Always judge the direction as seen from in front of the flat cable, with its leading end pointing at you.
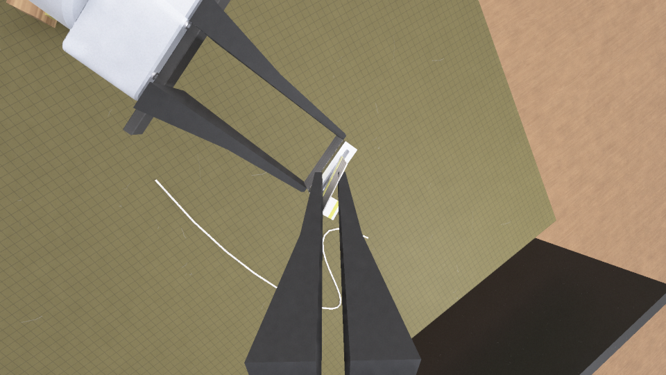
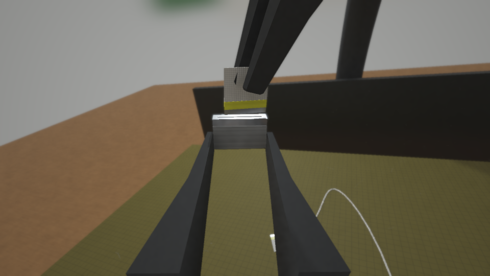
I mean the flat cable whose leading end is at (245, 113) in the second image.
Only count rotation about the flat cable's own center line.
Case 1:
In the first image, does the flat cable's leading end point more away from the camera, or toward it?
Away
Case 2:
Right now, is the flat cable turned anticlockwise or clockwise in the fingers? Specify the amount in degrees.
27.1° anticlockwise
